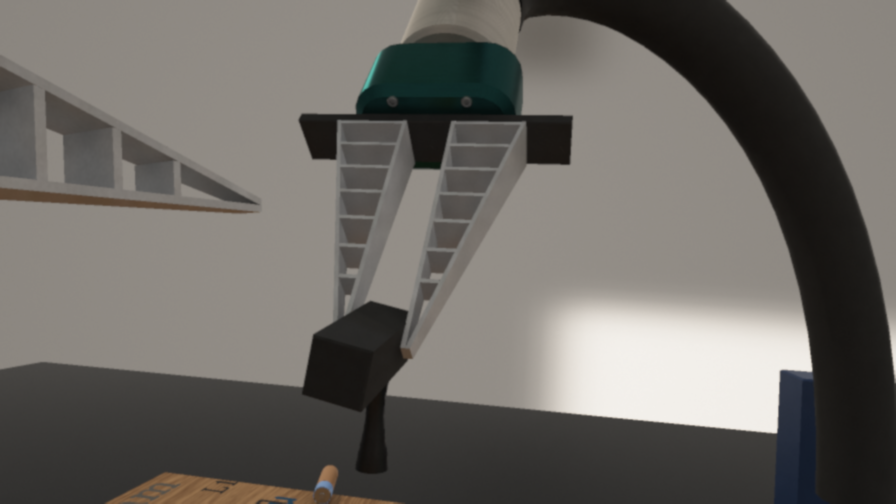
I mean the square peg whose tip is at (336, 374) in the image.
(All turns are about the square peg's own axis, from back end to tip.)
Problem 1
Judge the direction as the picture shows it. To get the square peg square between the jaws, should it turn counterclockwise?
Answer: Yes
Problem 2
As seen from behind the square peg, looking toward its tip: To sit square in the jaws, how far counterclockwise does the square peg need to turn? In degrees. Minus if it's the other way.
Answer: -11
